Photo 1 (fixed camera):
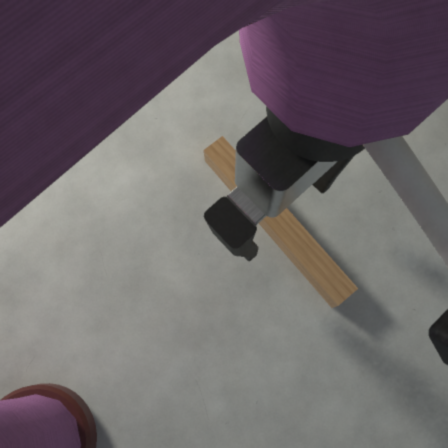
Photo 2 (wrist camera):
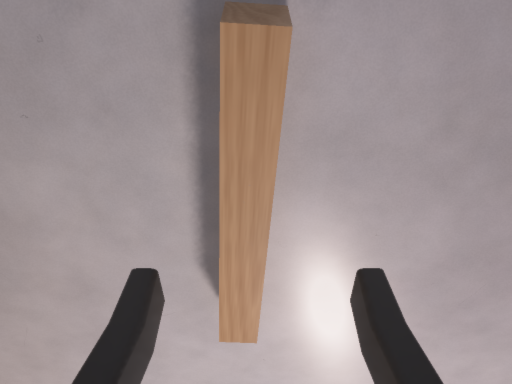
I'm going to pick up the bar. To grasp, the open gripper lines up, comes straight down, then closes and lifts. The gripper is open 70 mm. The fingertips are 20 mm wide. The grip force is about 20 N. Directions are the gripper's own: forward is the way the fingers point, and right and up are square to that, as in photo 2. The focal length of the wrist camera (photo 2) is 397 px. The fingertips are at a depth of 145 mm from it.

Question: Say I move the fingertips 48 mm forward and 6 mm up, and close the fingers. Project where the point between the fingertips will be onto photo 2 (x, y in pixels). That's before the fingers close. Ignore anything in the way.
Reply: [256, 192]

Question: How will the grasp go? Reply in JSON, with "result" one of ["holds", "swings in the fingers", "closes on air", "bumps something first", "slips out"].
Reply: {"result": "holds"}

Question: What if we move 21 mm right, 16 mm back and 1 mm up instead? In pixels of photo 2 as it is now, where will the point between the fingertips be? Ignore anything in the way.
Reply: [321, 324]

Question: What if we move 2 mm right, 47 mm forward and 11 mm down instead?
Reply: [262, 221]

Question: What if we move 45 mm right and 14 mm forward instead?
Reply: [371, 258]

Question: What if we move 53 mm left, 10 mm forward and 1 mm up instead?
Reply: [118, 263]

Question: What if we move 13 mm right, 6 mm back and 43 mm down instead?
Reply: [289, 362]

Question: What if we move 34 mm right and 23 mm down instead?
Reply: [341, 323]

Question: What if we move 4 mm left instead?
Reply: [247, 286]
